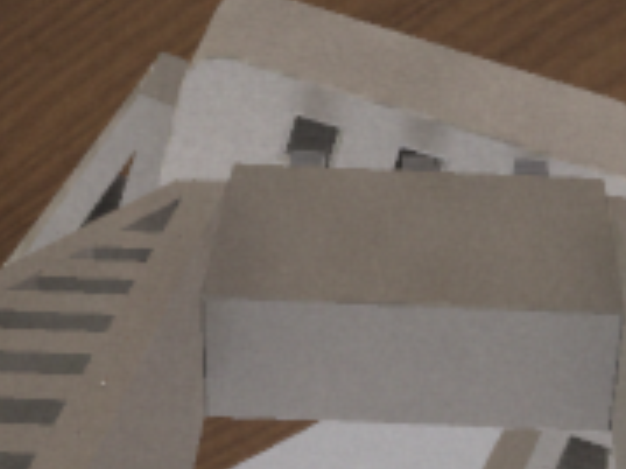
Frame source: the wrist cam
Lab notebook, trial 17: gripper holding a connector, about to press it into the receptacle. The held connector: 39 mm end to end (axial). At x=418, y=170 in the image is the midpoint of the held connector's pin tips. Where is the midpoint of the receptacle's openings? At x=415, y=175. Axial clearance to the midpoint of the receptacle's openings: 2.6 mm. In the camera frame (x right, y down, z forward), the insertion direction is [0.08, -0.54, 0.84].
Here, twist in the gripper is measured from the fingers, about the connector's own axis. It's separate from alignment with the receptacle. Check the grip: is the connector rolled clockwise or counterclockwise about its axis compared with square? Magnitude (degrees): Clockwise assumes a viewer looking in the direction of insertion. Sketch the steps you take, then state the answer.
Across its leading end, its midline runs from x=291, y=165 to x=546, y=175
Square in the fingers, that would run from x=291, y=165 to x=546, y=175
So it's rolled about 0°
Final answer: 0°

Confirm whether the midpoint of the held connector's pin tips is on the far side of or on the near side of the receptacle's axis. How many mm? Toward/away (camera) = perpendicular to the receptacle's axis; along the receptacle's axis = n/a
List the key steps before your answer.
Leading end at x=418, y=170, receptacle at x=415, y=175
Gap along the axis ≈ 2.6 mm
Pushed straight in, it lands at x=420, y=159
Its miss has a component of 16.4 px to the near side
Scale that way ≈ 8.09 px/mm
Offset = 16.4 / 8.09 = 2.0 mm
Final answer: 2.0 mm to the near side

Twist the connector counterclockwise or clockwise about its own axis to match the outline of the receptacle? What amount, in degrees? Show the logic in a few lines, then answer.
Across its leading end, its midline runs from x=291, y=165 to x=546, y=175
Matched to the receptacle, that would run from x=295, y=136 to x=539, y=203
So it's rolled about 14° counterclockwise
Final answer: 14° clockwise

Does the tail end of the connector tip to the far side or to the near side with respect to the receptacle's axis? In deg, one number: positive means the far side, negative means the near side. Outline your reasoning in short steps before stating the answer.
If it were straight, the connector would be seen about 28° from end-on
It's seen about 26° from end-on
Its tail end leans 28 - 26 = 2° to the near side, so its leading end points to the far side
Final answer: -2
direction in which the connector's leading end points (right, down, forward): [0.02, -0.53, 0.85]
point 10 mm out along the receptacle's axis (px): x=407, y=219
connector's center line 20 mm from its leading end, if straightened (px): x=401, y=263
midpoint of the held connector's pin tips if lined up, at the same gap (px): x=413, y=186
